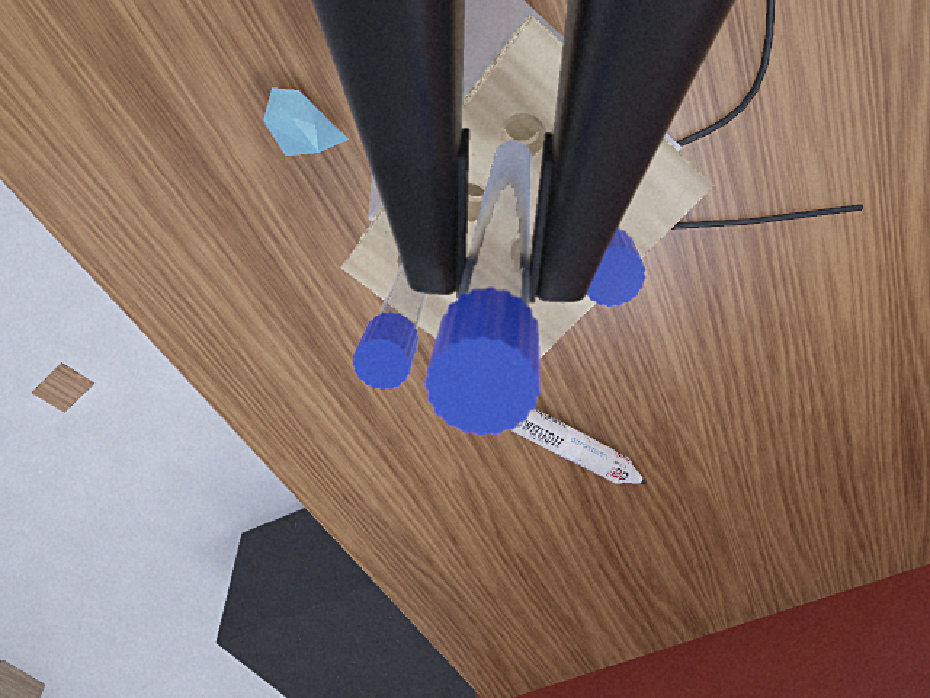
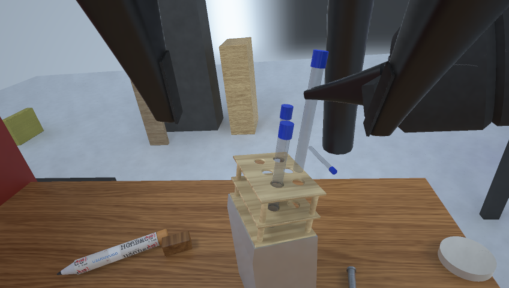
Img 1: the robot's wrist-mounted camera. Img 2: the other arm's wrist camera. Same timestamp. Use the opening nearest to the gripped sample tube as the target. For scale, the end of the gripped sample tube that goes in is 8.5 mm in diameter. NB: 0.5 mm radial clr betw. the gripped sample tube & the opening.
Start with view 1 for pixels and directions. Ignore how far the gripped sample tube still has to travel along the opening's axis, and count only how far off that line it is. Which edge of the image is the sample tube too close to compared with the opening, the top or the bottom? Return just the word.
bottom
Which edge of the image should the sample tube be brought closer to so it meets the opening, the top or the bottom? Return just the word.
top
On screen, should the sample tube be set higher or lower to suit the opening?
higher
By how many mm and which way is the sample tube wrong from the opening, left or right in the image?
2 mm left
